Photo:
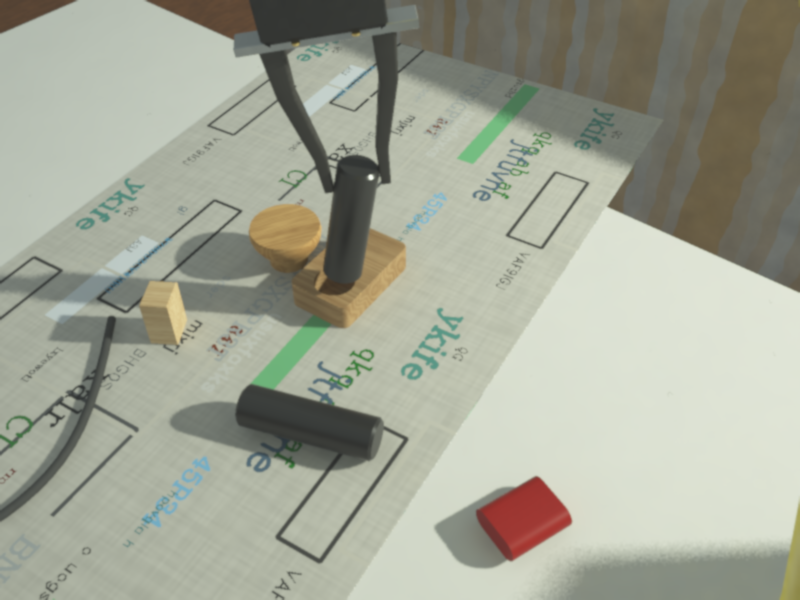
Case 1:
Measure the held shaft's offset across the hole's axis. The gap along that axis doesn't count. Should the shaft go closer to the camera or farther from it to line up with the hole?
Farther
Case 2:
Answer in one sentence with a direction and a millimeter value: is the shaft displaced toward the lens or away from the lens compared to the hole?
It is displaced 4.7 mm toward the lens.
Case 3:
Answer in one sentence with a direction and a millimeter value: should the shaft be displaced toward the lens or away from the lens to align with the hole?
It should be displaced 4.7 mm away from the lens.
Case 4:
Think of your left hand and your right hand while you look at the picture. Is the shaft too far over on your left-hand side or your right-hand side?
It's too far over on the right-hand side.
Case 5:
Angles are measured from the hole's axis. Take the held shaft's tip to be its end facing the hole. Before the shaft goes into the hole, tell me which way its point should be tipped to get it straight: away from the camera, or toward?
Away
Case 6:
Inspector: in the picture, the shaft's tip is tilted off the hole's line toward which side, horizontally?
Left
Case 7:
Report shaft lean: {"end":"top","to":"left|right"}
{"end":"top","to":"right"}
